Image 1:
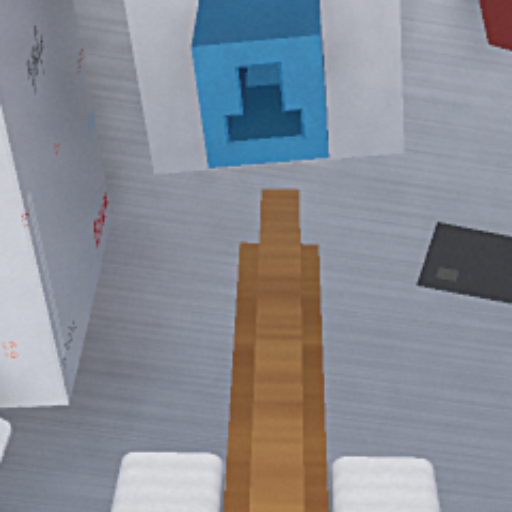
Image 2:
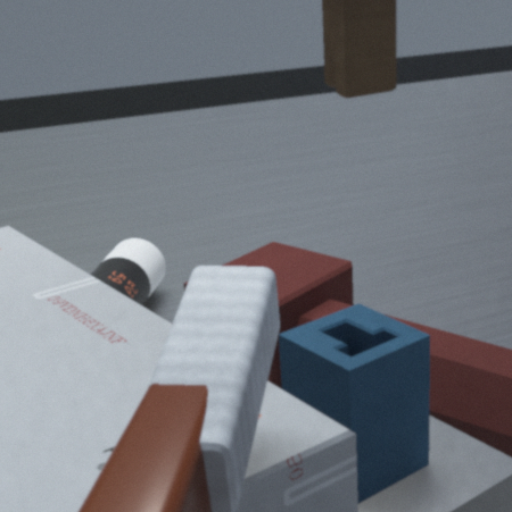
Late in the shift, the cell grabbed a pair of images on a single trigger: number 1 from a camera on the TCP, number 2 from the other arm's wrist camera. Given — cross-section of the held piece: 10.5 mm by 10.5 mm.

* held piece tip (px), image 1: (279, 223)
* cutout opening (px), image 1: (262, 104)
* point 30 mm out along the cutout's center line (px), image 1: (257, 191)
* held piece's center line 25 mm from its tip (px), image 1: (278, 327)
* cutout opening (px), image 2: (354, 334)
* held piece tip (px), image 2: (353, 89)
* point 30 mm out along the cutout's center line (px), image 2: (350, 180)
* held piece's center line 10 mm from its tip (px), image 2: (352, 29)
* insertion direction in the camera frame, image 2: [-0.01, 0.90, 0.44]
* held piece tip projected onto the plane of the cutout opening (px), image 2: (359, 325)
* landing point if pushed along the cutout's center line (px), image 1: (282, 87)
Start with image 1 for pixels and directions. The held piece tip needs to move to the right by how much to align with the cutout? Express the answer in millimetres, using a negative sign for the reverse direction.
-3.1
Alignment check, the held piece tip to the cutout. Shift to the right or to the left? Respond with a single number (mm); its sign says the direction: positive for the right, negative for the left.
-3.1
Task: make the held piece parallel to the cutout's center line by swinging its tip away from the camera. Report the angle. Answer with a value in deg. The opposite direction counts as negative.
0.0
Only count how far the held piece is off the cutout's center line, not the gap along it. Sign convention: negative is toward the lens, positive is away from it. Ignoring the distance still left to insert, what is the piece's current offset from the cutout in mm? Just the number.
-2.9
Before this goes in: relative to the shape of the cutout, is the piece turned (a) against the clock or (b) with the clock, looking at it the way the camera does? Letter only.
b
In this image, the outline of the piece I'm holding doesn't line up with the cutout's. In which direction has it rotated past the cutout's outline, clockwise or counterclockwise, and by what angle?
Clockwise, 6.5°.
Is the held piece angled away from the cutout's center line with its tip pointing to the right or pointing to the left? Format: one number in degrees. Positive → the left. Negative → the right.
0.2
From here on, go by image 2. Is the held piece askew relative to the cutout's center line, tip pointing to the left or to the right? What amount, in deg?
0.2 degrees left
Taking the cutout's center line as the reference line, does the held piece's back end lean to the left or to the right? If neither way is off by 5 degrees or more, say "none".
none
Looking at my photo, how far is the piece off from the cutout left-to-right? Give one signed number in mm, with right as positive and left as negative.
+1.1 mm
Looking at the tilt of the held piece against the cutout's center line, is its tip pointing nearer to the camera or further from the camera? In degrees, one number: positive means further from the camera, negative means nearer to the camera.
-0.2
